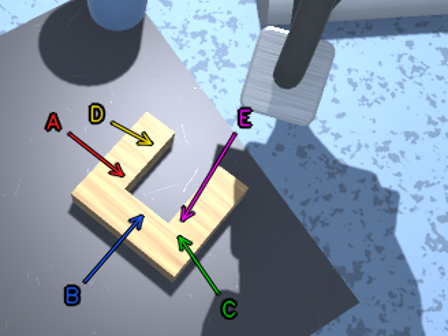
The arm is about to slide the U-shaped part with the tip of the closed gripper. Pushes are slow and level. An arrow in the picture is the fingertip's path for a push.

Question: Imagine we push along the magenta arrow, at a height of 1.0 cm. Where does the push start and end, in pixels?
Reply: From [234, 134] to [182, 219]

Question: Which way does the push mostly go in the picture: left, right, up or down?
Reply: down

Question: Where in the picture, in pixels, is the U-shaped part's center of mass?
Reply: [154, 200]

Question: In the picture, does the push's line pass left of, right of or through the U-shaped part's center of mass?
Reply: Right of it

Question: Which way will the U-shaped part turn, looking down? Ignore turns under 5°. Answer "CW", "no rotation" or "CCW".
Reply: CW
